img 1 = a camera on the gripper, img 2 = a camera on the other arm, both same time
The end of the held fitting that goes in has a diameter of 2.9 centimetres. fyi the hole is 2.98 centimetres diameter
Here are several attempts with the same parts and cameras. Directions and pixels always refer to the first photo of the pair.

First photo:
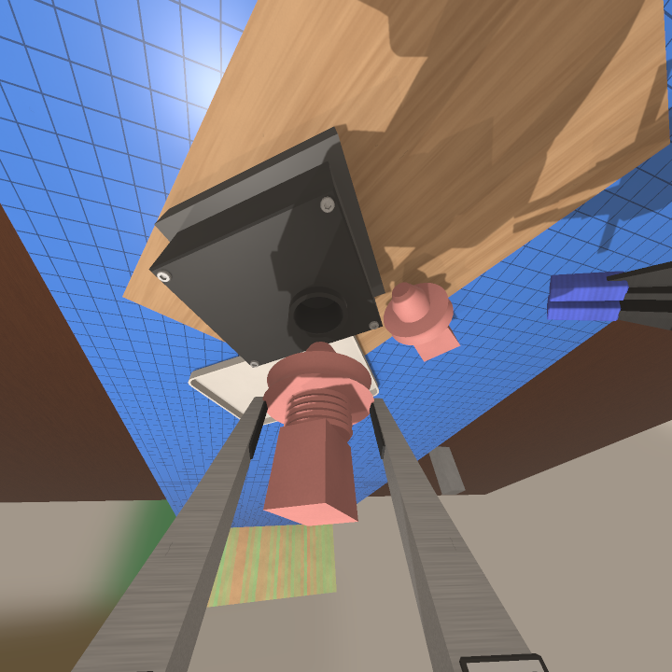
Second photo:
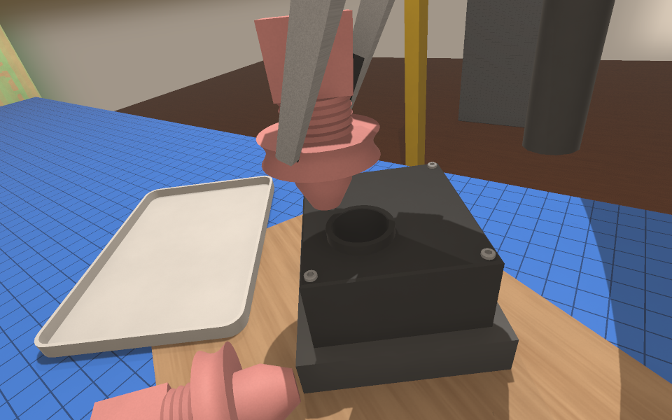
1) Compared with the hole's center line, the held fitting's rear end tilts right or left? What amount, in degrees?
4 degrees left
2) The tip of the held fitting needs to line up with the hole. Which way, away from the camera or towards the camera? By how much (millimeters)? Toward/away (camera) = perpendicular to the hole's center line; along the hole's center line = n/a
17 mm towards

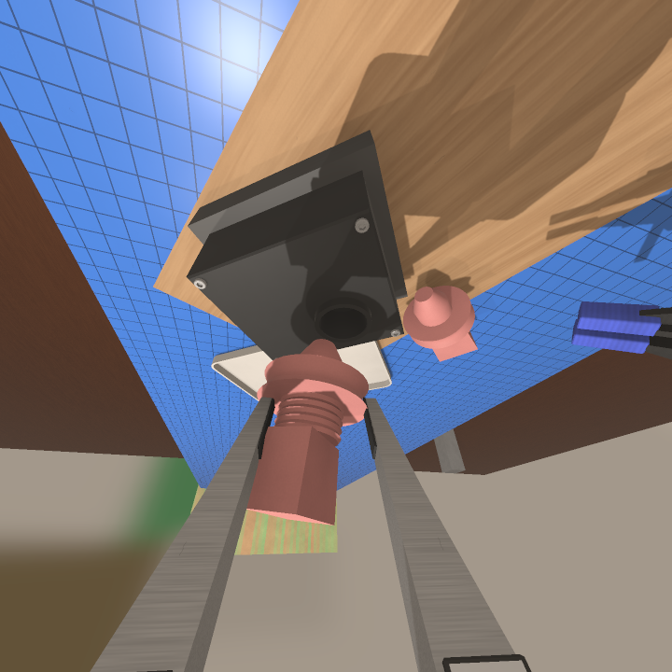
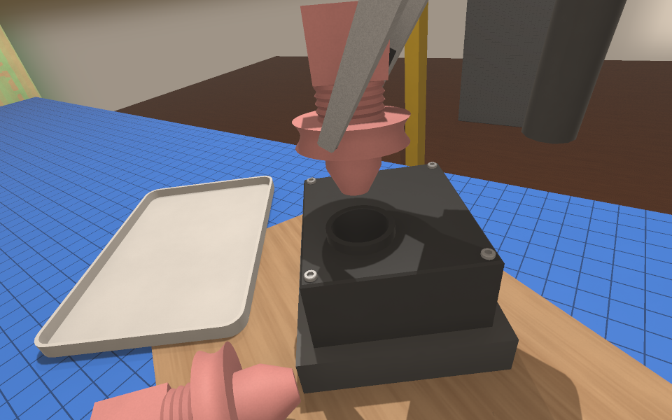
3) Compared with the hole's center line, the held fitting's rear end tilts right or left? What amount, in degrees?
8 degrees left
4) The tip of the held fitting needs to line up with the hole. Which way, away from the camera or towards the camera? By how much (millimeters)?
5 mm towards

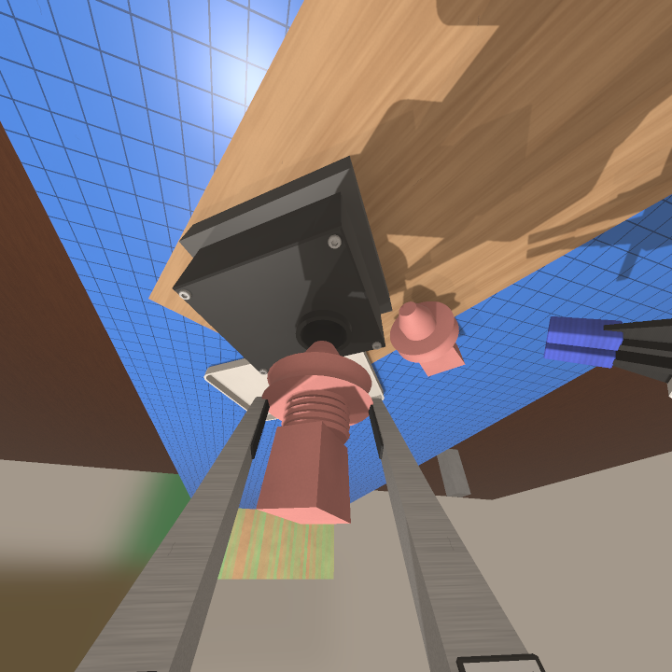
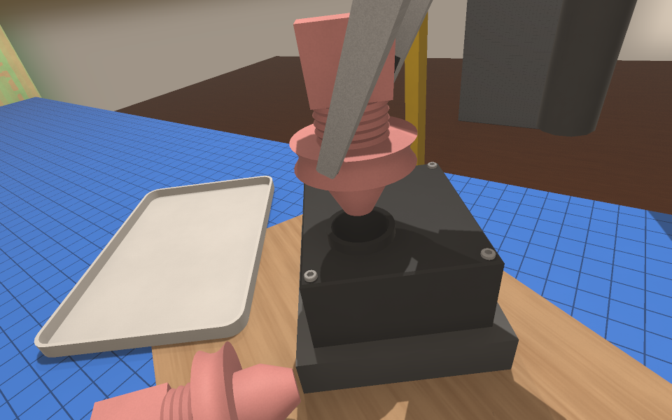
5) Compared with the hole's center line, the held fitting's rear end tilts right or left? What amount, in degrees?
2 degrees left

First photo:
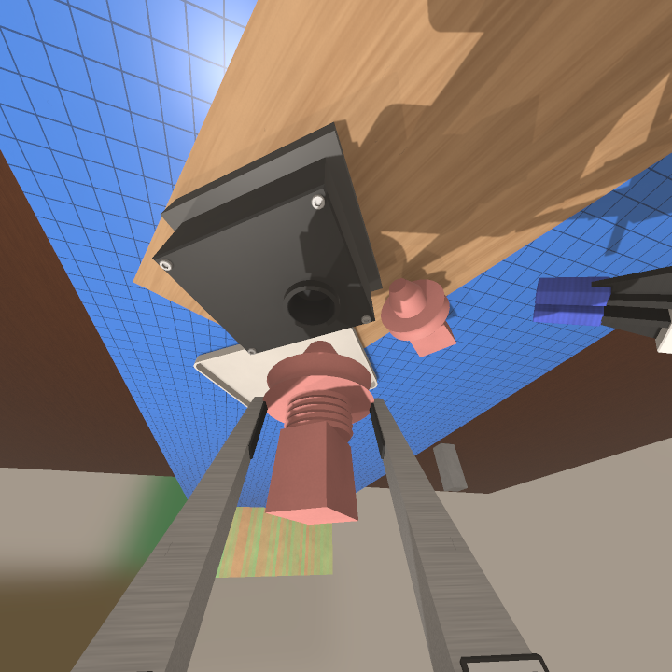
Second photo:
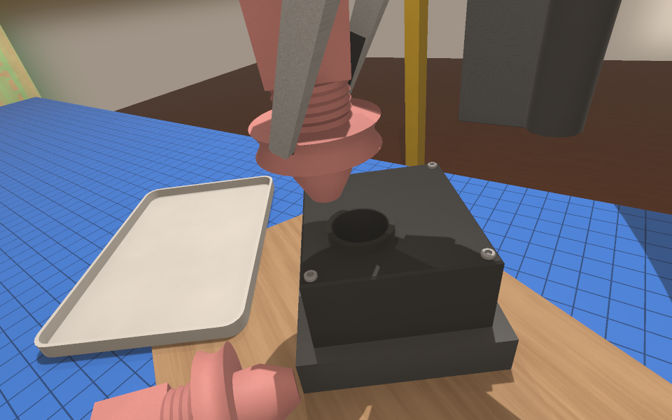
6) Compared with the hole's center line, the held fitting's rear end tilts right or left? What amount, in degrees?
0 degrees
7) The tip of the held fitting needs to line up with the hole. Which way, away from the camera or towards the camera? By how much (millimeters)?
14 mm towards

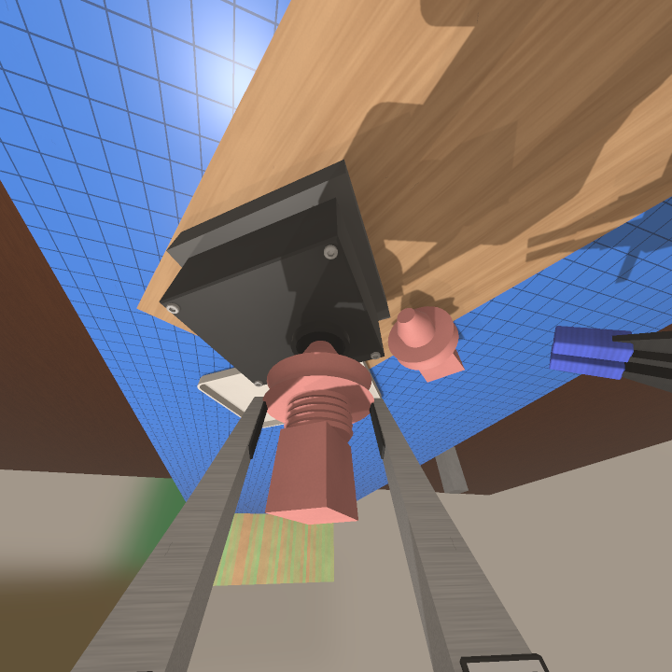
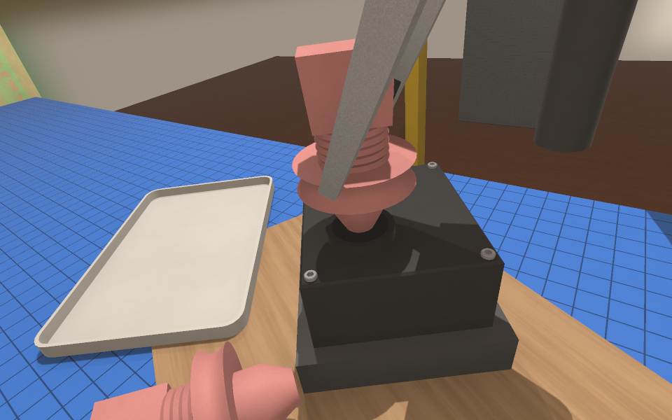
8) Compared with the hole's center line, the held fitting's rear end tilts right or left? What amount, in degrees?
0 degrees
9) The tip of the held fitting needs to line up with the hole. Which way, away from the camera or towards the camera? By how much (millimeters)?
0 mm
